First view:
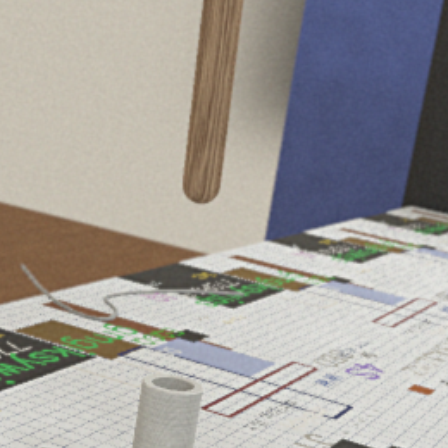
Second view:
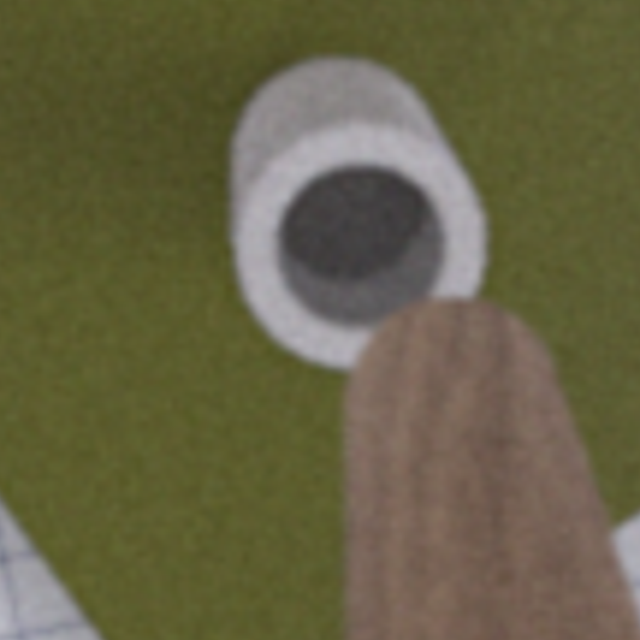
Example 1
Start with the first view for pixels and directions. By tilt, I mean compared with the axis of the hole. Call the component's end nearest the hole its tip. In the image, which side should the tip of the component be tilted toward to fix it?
Left
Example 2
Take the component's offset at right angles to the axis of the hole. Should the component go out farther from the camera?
No
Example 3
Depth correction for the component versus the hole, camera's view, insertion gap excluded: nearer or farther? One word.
nearer
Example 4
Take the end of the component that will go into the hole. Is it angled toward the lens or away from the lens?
Away from the lens
